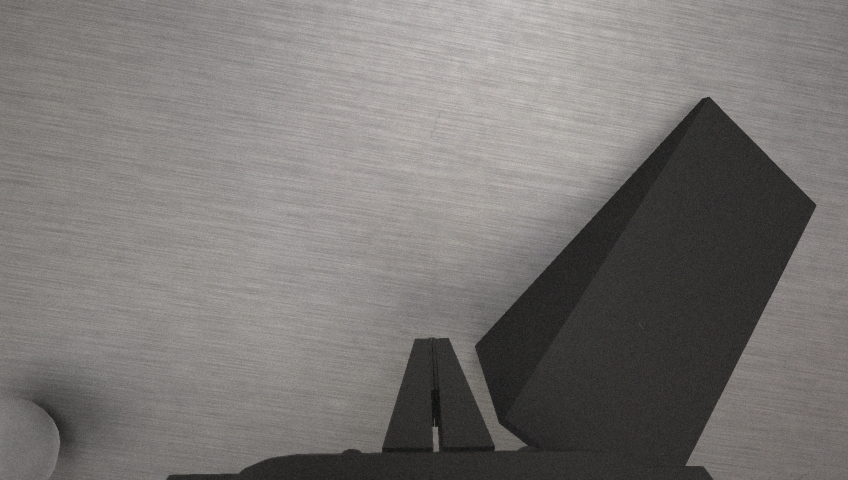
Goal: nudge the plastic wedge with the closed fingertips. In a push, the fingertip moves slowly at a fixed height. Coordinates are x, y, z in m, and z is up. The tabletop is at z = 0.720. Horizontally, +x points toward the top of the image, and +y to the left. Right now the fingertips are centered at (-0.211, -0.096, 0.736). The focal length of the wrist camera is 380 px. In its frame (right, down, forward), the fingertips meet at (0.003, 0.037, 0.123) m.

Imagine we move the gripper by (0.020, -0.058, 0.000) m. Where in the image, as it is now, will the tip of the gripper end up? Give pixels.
(613, 296)

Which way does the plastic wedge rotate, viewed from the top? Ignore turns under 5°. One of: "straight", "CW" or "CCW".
straight

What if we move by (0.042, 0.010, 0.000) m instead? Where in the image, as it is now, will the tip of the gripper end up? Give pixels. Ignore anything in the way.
(400, 227)

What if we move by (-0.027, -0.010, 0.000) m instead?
(462, 429)

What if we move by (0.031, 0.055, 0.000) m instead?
(252, 261)
